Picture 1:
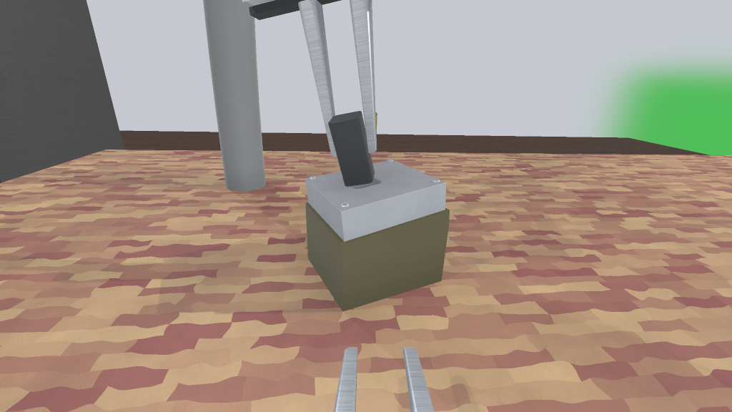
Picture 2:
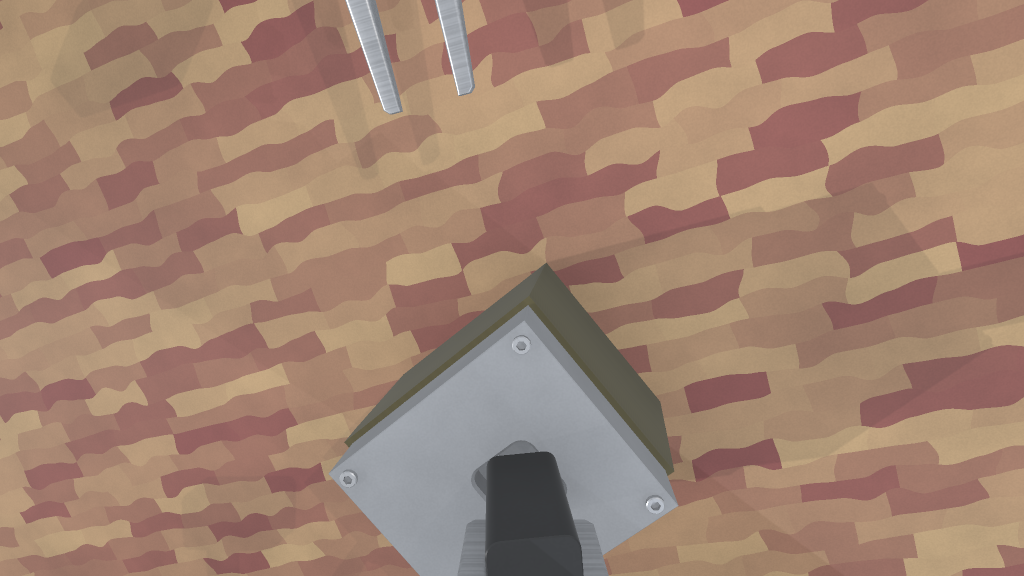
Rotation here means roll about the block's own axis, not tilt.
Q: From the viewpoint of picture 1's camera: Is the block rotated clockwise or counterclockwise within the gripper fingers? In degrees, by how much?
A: counterclockwise, 5 degrees

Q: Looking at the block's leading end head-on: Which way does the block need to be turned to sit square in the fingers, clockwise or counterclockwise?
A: counterclockwise

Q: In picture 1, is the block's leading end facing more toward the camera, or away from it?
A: away
